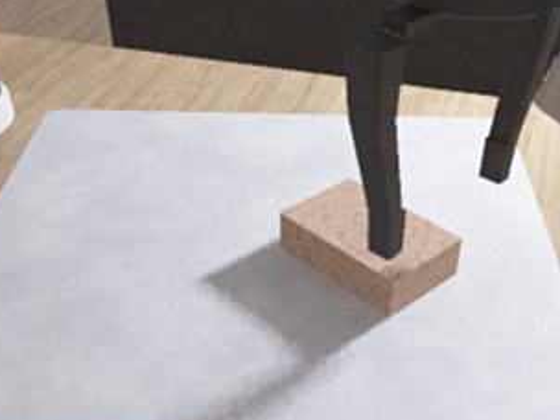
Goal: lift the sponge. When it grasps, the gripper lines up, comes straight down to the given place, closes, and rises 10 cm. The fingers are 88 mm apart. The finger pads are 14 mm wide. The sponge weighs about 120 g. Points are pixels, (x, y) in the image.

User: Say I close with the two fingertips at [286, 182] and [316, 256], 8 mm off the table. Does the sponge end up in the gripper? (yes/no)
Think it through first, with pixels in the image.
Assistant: Way in: a finger hits the sponge at [312, 232].
Answer: no
